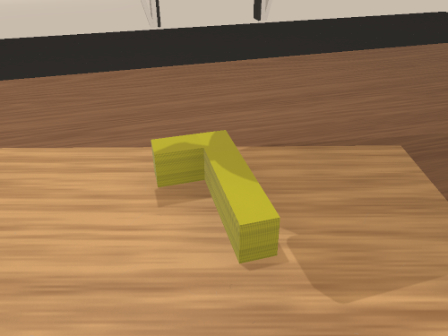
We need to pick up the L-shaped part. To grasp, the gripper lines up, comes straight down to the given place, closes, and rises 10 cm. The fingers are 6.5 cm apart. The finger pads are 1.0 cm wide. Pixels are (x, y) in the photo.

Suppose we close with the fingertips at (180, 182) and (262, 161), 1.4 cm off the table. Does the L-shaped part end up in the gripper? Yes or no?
Yes
